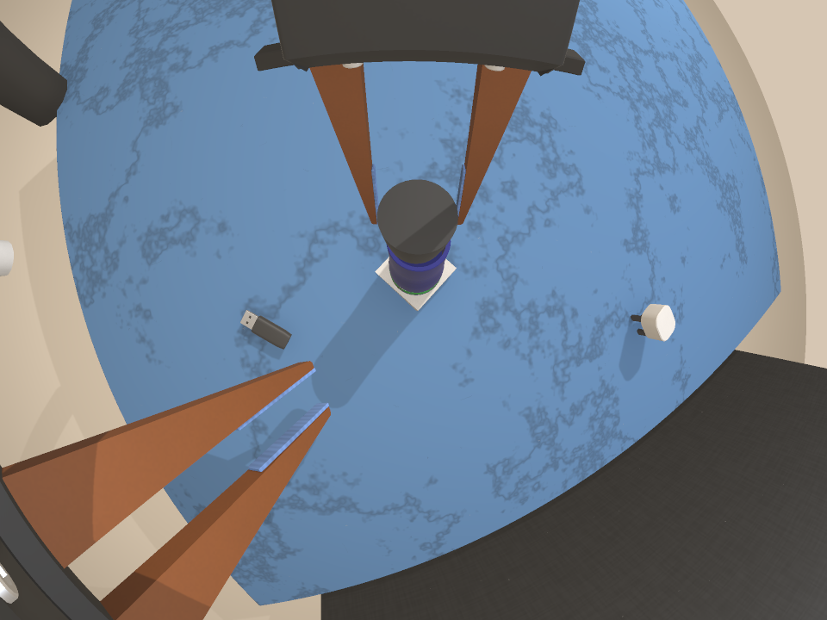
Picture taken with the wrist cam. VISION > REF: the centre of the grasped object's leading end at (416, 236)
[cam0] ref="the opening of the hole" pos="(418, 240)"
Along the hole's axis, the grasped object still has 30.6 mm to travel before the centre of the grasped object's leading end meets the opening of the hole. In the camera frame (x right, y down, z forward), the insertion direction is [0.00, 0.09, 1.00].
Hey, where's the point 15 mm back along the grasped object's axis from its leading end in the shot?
(416, 226)
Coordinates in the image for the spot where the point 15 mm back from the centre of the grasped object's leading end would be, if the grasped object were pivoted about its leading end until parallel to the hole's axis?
(416, 226)
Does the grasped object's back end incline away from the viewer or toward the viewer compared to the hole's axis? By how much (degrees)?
0°
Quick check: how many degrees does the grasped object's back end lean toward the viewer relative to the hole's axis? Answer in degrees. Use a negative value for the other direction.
0
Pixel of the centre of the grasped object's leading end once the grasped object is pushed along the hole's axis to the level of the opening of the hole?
(415, 251)
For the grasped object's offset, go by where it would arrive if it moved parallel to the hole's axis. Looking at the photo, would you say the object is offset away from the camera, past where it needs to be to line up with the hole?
No
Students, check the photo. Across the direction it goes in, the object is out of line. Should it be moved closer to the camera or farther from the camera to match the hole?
Farther
